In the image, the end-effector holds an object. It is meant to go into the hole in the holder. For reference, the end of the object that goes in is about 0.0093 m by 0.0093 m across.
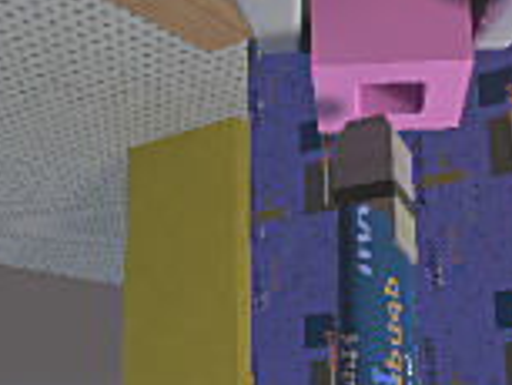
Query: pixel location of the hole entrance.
(389, 99)
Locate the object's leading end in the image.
(371, 126)
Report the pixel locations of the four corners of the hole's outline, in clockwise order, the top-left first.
(354, 84), (427, 81), (422, 113), (354, 115)
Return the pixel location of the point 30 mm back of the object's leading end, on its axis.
(378, 317)
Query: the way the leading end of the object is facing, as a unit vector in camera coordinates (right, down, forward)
[0.01, -0.92, 0.40]
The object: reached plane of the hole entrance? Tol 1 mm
No
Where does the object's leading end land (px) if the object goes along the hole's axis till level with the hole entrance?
(370, 100)
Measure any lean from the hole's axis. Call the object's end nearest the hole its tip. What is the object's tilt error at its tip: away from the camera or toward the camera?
The tip is off by 6° away from the camera.
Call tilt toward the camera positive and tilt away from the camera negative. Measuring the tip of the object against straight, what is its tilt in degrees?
-6°
